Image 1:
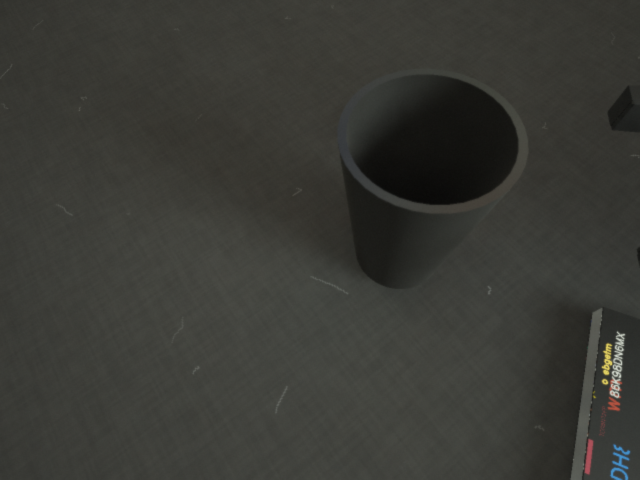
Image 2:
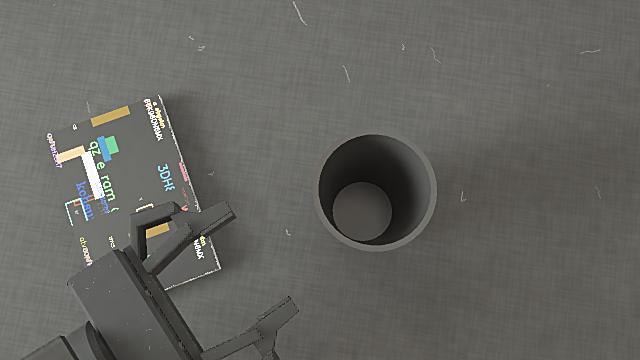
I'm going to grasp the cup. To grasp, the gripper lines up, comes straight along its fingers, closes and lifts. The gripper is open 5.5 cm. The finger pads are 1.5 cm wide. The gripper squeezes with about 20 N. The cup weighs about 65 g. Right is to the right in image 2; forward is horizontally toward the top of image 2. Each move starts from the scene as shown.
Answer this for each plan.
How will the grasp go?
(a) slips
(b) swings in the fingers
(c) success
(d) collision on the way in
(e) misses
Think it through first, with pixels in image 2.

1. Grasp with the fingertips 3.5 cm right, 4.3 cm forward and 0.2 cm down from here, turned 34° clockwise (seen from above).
Open fingertips: [322, 137] and [322, 229]
Their height above the table: 9.6 cm
Way in: clear.
The fingers overlap it by 0.6 cm from their tips.
They meet a corner or a slope.
That's too steep for friction to hold.
Answer: a

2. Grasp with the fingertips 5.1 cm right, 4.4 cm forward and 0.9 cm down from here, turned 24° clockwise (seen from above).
Open fingertips: [340, 139] and [358, 227]
Their height above the table: 8.8 cm
Way in: a finger hits the cup at [333, 232].
Answer: d
